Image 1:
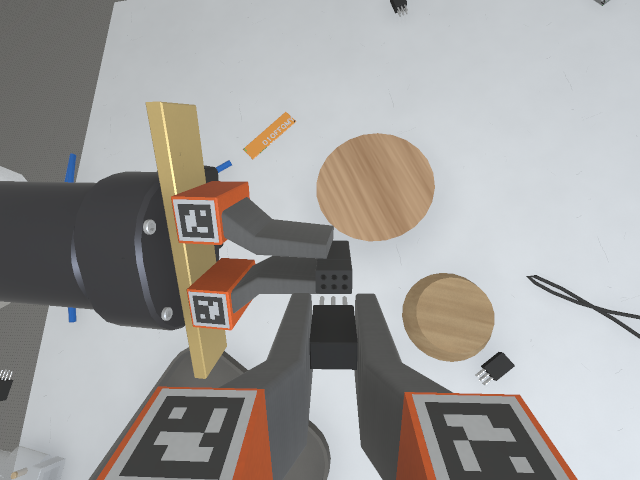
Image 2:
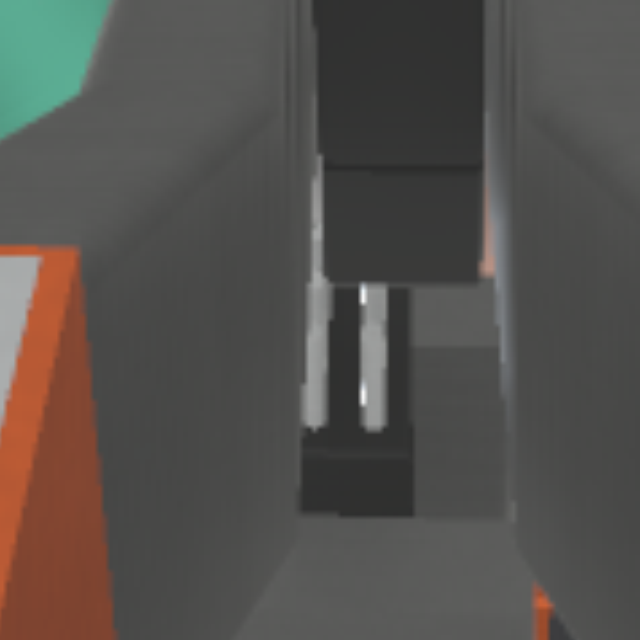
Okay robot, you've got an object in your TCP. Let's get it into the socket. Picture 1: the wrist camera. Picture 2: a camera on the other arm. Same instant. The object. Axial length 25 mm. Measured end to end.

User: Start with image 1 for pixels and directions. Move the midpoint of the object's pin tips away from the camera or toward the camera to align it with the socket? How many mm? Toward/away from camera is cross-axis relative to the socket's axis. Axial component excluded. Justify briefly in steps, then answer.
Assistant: Image 1: tip at [333, 302], socket at [333, 282]
Image 2: tip at [343, 280], socket at [401, 193]
Let g be the gap along the axis, d the offset away from image 1's camera, and s the offset to the right in image 1
s ≈ -0.2 mm
In image 1 it looks 6.4 mm out along the axis: 0.46 g + 0.89 d = 6.4
In image 2 it looks 4.8 mm out along the axis: 0.65 g - 0.01 d - 0.76 s = 4.8
Solving: g = 7.2 mm, d = 3.5 mm
Answer: toward, 3.5 mm
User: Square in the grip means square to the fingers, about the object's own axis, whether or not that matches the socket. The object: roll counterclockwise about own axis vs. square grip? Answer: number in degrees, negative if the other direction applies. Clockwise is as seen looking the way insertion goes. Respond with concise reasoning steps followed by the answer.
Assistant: Across its tip, its midline runs from [320, 302] to [346, 303]
Square in the fingers, that would run from [320, 302] to [346, 303]
So it's rolled about 0°
Answer: 0
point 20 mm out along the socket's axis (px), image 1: [334, 316]
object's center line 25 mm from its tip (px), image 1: [333, 356]
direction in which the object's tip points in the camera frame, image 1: [0.05, -0.35, 0.93]
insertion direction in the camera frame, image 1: [0.05, -0.35, 0.93]
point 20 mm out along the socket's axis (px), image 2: [404, 418]
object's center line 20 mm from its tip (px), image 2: [350, 491]
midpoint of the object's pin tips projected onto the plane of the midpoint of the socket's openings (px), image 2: [340, 195]
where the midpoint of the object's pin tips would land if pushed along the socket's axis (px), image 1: [333, 291]
